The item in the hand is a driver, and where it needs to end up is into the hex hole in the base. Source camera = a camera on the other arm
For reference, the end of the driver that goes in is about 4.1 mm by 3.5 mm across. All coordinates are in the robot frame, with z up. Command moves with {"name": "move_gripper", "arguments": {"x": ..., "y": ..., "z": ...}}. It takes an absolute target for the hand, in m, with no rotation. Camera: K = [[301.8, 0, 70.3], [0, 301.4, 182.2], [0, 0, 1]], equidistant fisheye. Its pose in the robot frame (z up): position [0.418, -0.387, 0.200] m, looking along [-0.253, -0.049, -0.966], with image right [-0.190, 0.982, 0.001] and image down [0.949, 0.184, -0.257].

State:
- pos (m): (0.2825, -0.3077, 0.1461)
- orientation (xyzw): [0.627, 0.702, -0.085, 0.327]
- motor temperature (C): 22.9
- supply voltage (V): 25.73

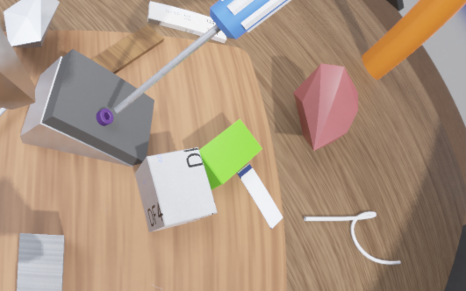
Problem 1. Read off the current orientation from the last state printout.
[0.627, 0.702, -0.085, 0.327]
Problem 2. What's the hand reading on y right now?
-0.3077 m
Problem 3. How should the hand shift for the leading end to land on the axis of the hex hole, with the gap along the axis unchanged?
{"name": "move_gripper", "arguments": {"x": 0.2831, "y": -0.3076, "z": 0.1460}}
